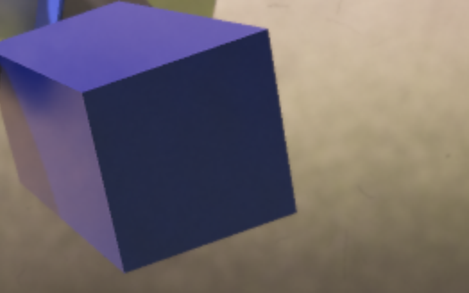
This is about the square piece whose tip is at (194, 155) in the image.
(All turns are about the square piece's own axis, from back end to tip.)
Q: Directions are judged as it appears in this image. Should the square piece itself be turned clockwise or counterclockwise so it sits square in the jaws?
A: Clockwise

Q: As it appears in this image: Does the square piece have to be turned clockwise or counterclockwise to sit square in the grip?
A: Clockwise

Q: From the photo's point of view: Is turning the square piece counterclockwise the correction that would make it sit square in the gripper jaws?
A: No
